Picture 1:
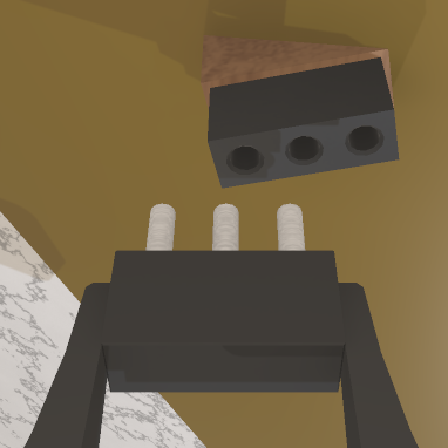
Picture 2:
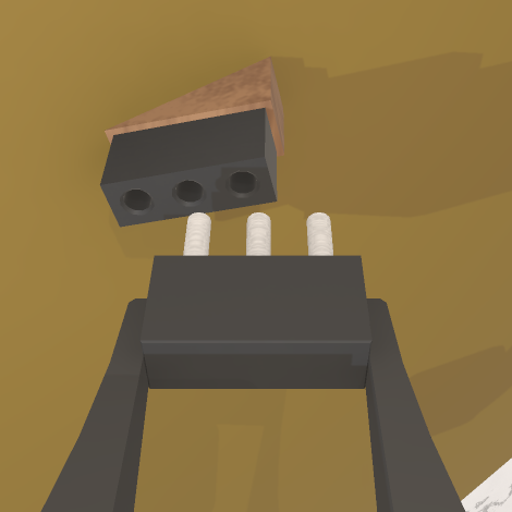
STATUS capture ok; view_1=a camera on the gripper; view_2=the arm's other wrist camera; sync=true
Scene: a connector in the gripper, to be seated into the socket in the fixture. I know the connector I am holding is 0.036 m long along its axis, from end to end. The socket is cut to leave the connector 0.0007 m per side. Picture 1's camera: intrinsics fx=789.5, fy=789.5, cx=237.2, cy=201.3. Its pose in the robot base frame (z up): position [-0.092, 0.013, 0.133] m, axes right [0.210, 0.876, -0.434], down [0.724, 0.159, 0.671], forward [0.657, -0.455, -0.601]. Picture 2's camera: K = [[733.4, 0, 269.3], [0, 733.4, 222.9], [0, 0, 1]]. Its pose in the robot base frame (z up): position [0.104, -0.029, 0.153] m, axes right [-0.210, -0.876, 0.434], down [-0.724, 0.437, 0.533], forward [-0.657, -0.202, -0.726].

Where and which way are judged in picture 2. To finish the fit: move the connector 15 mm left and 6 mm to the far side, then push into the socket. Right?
No. Roll the connector 12 degrees counterclockwise, as seen from its rear end. Then make that move, and slide it straight in.
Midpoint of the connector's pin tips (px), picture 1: (226, 212)
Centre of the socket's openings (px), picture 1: (304, 150)
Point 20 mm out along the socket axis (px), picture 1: (311, 219)
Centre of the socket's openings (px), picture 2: (189, 193)
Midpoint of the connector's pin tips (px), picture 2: (258, 221)
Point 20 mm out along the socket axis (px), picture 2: (181, 258)
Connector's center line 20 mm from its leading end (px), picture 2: (257, 295)
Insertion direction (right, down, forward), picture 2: [0.00, -0.67, 0.74]
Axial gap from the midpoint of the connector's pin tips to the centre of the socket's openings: 14 mm
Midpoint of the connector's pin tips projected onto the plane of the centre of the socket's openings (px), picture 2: (259, 178)
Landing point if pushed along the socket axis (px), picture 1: (226, 166)
